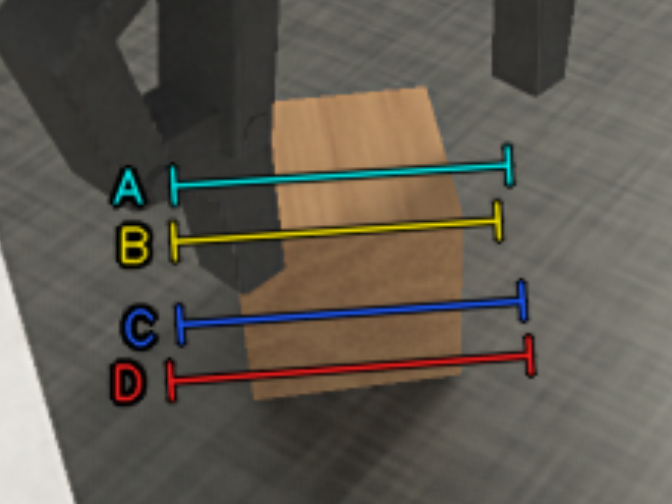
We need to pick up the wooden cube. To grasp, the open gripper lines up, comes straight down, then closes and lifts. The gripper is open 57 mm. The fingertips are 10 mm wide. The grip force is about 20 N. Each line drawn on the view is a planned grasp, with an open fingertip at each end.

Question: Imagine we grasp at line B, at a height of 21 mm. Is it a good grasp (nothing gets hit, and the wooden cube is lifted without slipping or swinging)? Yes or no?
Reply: Yes
